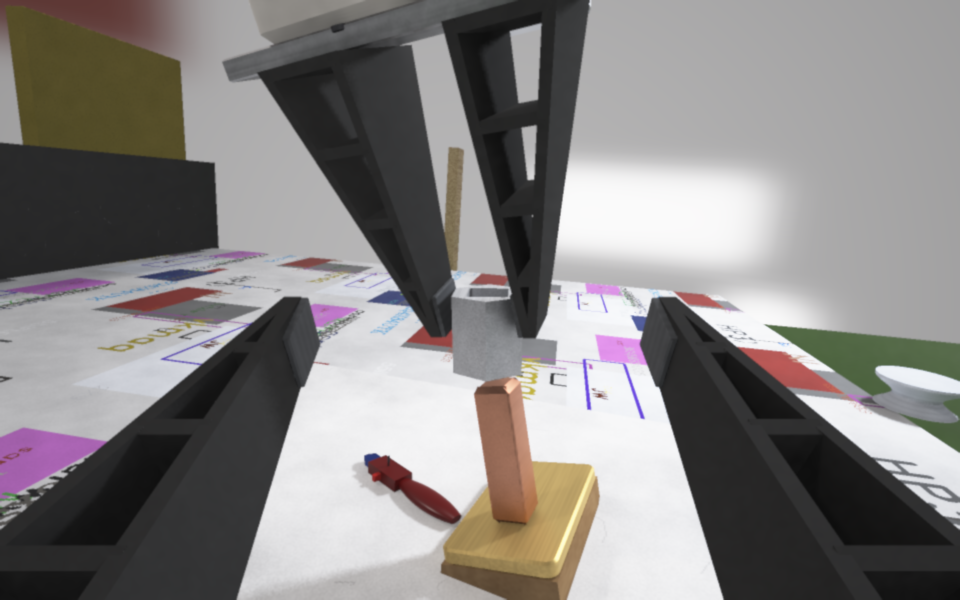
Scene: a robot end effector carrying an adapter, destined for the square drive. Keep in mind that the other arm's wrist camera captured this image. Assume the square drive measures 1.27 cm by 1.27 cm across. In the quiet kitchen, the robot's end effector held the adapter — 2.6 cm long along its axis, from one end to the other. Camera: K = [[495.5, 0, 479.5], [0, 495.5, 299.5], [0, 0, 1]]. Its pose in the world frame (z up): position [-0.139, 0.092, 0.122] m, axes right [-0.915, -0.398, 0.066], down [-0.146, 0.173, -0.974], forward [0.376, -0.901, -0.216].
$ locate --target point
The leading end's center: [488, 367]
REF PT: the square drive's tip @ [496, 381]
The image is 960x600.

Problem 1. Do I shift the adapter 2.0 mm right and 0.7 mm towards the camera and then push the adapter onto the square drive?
Not yet. Swing the adapter's back end 8 degrees left and 7 degrees away from the camera, pivoting on its leading end. Roll it 19 degrees clockwise, as seen from its back end. Then make that move, and slide it straight on.
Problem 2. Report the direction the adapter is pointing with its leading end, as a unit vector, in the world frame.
[-0.06, -0.05, -1.00]
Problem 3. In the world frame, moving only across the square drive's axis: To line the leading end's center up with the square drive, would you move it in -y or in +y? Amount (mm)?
-y, 0.2 mm
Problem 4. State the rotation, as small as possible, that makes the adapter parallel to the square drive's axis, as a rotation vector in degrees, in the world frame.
[3, 10, -1]
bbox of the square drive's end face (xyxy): [476, 376, 516, 387]
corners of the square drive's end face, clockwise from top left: [476, 387], [488, 377], [516, 376], [505, 386]
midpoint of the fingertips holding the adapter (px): [488, 326]
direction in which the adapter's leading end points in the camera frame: [0.01, 0.97, 0.23]
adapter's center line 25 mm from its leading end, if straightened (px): [477, 293]
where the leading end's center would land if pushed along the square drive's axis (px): [490, 382]
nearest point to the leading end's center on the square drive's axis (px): [494, 366]
